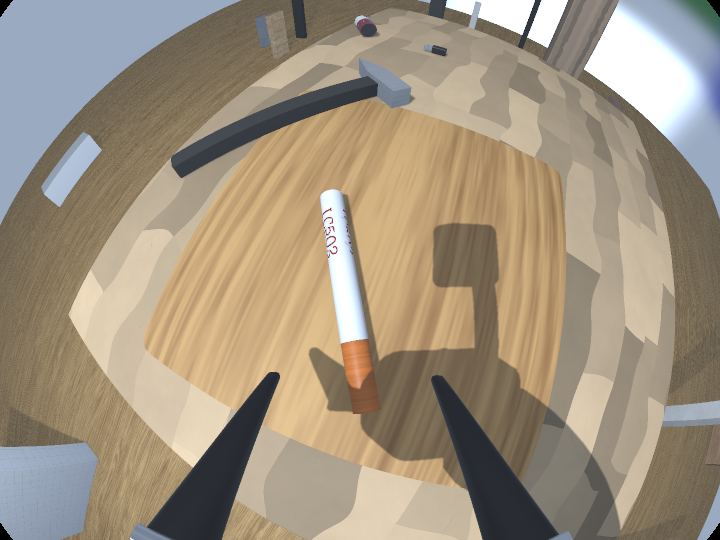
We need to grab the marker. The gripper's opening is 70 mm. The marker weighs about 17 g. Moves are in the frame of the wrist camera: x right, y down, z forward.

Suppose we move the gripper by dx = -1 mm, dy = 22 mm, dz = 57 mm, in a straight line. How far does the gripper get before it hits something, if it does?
About 37 mm

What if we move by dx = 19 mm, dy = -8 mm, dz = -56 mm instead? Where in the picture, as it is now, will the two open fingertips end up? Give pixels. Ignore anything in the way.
(288, 430) and (535, 415)
